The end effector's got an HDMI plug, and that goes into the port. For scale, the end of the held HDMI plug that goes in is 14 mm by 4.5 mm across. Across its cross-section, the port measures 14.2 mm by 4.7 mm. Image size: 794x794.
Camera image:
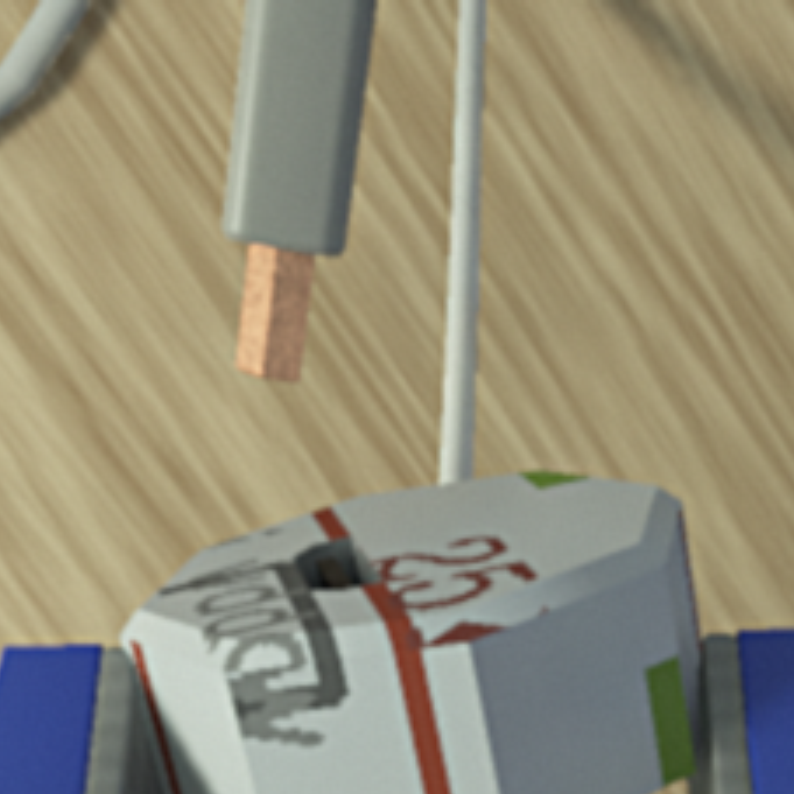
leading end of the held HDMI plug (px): [268, 365]
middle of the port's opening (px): [333, 565]
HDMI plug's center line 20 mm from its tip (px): [302, 76]
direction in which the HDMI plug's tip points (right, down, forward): [-0.17, 0.92, 0.35]
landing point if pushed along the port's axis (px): [303, 519]
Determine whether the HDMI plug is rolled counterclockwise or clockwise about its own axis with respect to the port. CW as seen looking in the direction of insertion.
clockwise
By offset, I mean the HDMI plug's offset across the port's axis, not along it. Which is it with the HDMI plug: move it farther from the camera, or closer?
Move it closer to the camera, 16 mm.
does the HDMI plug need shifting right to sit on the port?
yes
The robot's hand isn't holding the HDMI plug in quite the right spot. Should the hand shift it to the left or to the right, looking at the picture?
It should shift it to the right.
